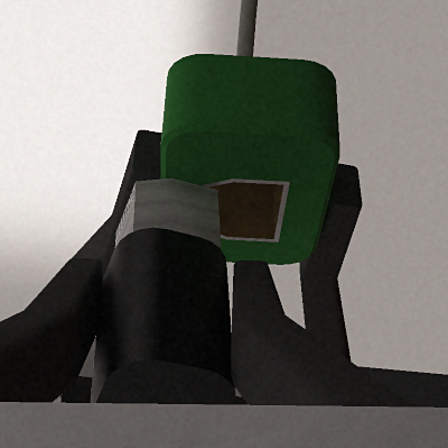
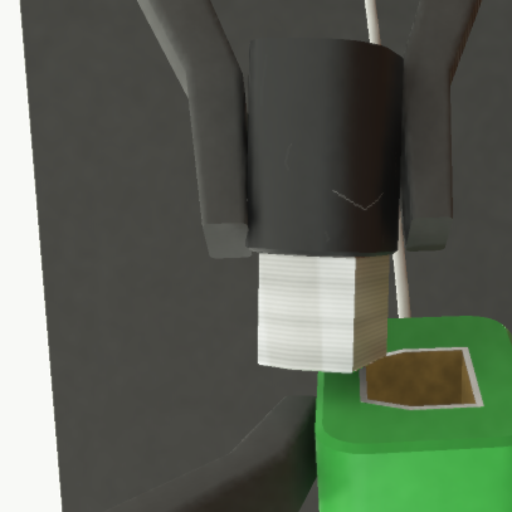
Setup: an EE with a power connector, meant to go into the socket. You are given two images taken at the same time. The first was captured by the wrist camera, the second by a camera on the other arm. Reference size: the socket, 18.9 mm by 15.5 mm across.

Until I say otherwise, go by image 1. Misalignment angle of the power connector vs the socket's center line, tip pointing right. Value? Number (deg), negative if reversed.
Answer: -3
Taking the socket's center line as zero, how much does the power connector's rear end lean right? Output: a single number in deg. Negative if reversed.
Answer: 3
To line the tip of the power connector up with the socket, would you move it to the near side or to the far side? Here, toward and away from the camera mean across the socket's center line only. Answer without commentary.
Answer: far side
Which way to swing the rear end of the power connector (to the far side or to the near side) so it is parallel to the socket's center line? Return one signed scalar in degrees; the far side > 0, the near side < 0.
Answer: 17
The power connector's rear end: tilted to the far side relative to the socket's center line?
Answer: no
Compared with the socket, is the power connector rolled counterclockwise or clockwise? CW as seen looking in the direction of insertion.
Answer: clockwise
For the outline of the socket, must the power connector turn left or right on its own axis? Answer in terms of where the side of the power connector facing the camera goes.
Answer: left
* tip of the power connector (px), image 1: (163, 215)
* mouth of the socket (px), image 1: (238, 210)
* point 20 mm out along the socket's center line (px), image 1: (236, 303)
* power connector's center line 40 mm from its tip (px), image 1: (161, 383)
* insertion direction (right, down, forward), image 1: [0.02, -0.80, 0.60]
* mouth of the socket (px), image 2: (417, 377)
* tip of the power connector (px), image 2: (321, 361)
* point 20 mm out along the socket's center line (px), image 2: (416, 252)
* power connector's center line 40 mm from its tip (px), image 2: (328, 89)
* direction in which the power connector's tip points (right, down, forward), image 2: [-0.04, 0.99, 0.10]
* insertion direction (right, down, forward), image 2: [-0.03, 0.92, 0.38]
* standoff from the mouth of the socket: 2.8 mm
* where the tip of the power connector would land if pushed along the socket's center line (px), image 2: (322, 378)
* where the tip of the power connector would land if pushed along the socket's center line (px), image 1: (164, 203)
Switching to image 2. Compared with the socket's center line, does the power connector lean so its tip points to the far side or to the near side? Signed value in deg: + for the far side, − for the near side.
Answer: -17
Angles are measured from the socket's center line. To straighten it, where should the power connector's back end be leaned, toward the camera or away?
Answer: It should be leaned toward the camera.
